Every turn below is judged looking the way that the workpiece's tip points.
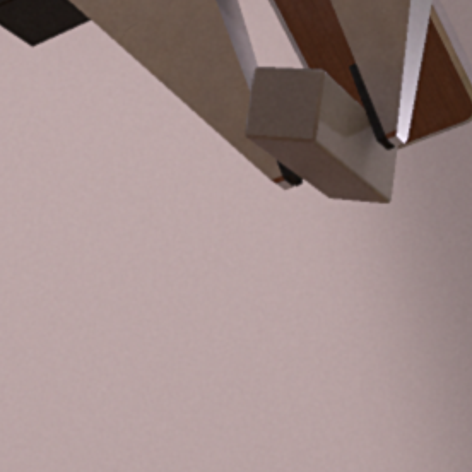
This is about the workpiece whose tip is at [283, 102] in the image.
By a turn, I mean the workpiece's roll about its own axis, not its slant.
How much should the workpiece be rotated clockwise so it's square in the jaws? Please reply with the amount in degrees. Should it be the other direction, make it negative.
27
